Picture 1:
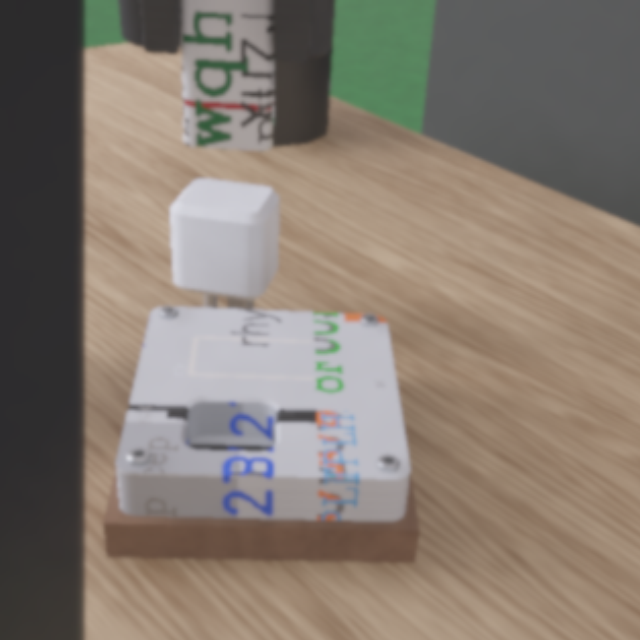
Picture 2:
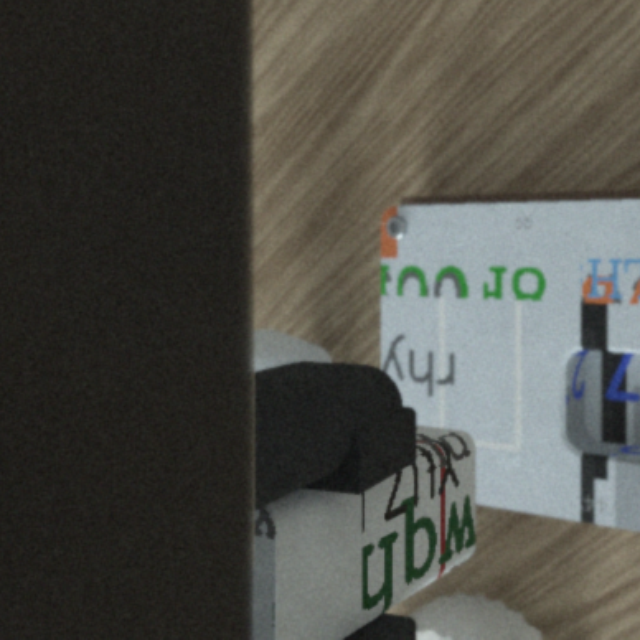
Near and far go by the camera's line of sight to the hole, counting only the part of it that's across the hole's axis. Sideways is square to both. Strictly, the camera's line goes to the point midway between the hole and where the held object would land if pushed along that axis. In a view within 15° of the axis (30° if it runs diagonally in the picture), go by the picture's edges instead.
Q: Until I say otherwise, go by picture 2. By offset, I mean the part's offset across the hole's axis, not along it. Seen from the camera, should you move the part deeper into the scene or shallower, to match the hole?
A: Shallower
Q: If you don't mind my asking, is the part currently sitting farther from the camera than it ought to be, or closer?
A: farther
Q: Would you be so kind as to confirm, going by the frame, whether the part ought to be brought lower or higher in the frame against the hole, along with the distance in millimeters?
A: Lower, 1 mm
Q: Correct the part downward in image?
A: Yes
